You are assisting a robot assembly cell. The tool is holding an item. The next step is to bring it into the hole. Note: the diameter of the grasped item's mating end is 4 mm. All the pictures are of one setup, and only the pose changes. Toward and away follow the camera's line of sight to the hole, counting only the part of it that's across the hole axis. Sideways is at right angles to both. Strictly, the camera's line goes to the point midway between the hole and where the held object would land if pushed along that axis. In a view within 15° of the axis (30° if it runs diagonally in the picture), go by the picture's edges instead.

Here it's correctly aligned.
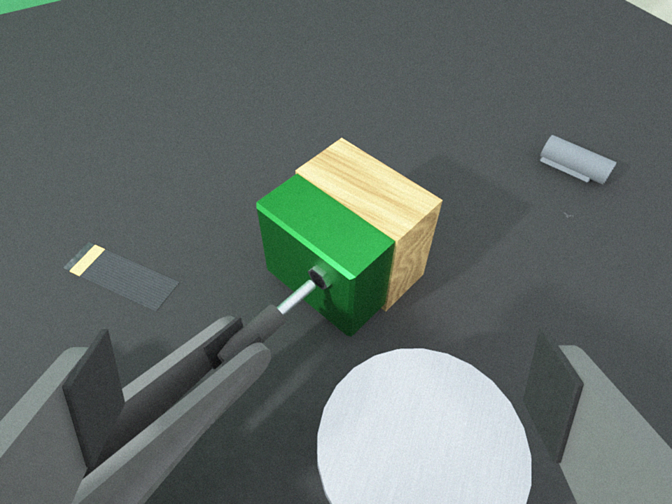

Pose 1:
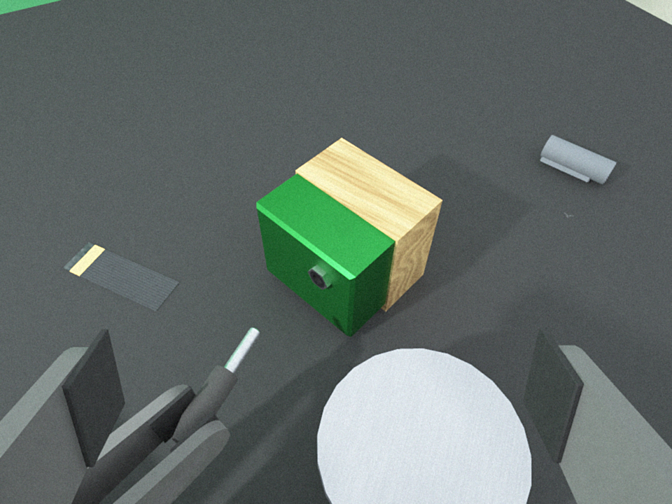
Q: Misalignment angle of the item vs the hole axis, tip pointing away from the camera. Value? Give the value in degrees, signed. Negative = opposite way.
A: 10

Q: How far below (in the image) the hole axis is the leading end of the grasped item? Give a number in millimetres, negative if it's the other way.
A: -0.6

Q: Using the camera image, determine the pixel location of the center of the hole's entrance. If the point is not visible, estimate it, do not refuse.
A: (317, 279)

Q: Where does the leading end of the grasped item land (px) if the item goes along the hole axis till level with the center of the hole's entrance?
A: (317, 277)

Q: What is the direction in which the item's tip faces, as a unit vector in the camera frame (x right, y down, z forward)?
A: [0.43, -0.69, 0.58]

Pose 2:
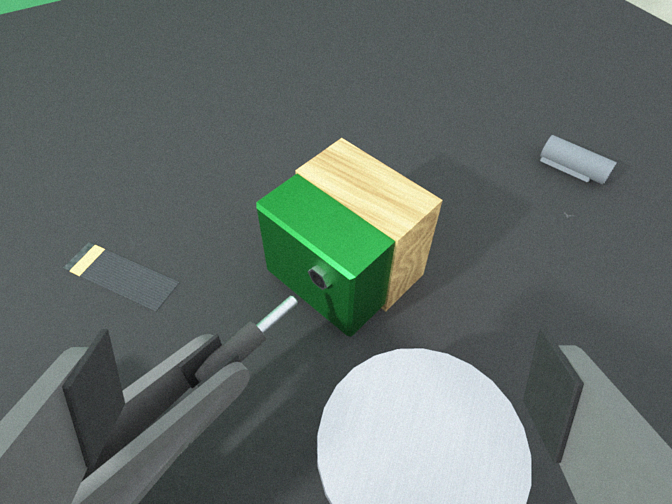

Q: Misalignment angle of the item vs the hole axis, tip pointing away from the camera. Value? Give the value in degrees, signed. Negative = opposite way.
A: 0

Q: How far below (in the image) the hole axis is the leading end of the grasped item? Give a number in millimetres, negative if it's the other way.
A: 0.0

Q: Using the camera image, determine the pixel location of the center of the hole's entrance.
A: (317, 279)

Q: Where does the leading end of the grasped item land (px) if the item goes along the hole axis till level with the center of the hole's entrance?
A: (317, 279)

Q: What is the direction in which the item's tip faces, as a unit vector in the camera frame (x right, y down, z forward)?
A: [0.68, -0.58, 0.45]

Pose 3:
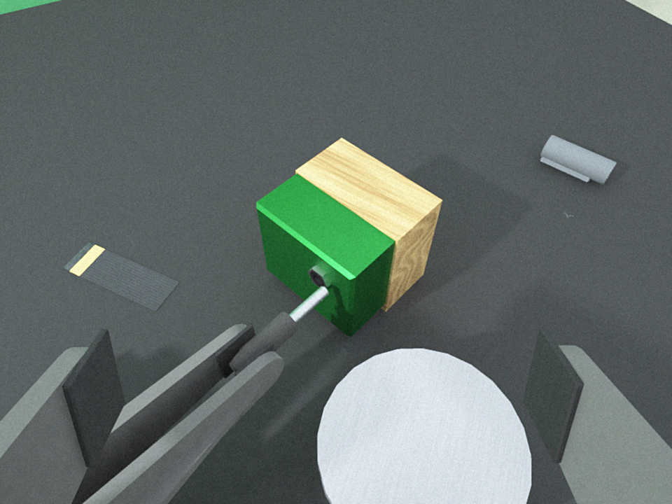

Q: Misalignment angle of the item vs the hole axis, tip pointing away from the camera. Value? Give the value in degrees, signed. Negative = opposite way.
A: 0

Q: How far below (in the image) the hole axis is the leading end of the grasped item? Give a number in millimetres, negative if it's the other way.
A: 4.9

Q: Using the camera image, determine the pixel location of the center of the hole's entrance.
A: (317, 279)

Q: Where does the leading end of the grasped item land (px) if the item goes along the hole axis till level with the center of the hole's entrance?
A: (329, 286)

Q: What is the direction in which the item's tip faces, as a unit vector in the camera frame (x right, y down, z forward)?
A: [0.68, -0.58, 0.45]

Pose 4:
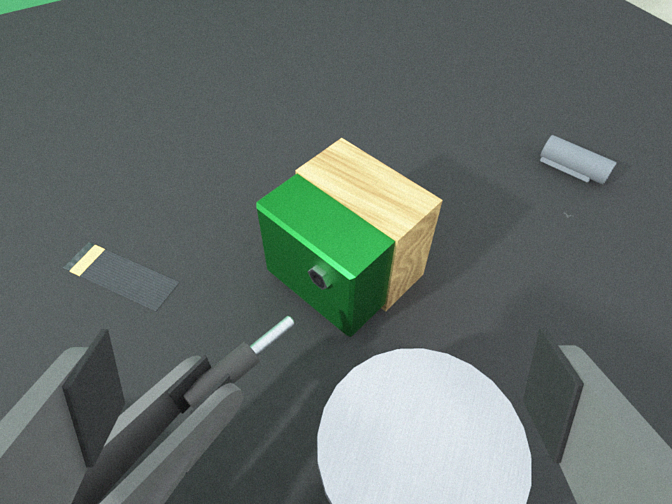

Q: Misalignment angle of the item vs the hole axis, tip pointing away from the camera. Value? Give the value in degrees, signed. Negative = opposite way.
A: -1

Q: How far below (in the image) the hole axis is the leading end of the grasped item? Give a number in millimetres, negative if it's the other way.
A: 4.9

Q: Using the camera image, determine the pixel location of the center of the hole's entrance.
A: (317, 279)

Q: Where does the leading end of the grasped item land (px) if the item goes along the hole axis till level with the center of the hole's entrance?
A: (329, 286)

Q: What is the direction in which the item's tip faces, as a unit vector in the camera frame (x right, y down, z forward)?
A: [0.72, -0.55, 0.43]
